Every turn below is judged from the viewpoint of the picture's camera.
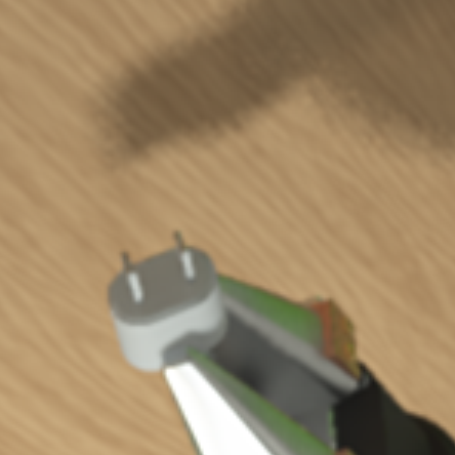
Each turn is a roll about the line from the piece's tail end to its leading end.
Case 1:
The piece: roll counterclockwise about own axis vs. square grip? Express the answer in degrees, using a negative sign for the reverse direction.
16.3
